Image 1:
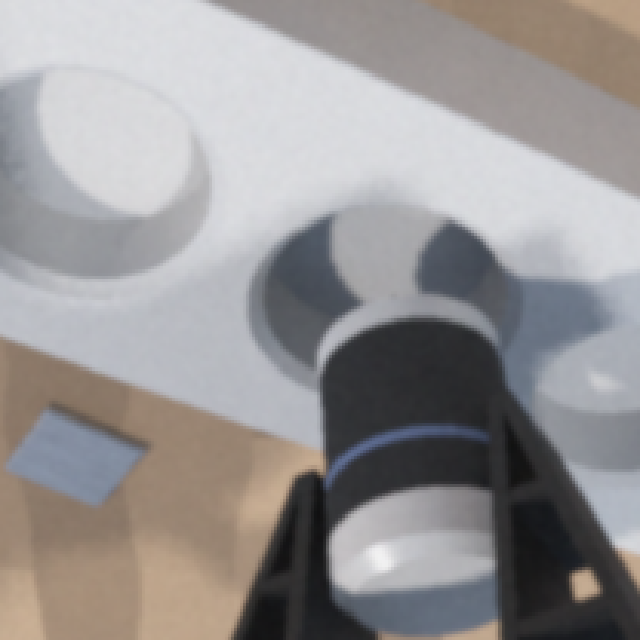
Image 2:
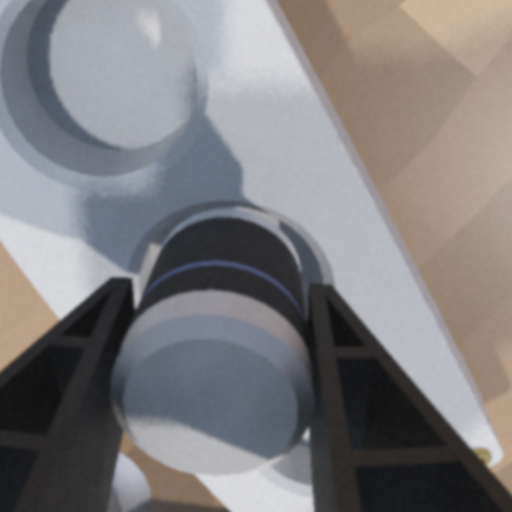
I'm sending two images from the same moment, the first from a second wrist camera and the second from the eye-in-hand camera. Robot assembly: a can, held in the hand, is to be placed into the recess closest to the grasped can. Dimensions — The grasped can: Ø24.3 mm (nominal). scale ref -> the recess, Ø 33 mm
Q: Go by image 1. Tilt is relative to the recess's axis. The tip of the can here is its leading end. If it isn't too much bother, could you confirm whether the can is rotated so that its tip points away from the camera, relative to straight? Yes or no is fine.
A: No
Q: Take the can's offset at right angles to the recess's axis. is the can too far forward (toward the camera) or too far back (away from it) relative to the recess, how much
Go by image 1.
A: too far back, 5 mm
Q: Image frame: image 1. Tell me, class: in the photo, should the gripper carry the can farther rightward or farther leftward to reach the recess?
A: It should carry it farther leftward.
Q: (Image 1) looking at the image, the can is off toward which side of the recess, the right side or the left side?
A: the right side
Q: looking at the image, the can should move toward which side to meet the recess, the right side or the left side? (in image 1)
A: the left side
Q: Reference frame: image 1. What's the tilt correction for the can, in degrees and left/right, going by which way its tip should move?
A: 3° right
